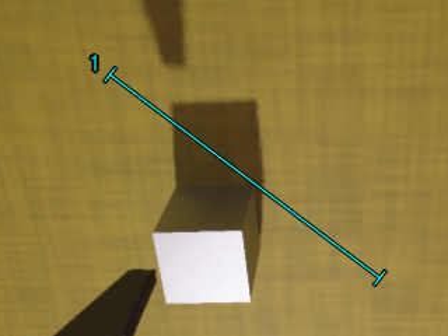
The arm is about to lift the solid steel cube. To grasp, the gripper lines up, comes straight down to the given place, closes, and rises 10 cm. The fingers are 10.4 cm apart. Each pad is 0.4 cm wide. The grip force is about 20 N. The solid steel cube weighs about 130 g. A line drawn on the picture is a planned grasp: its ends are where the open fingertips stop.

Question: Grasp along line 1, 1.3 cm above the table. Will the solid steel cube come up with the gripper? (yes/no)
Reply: no
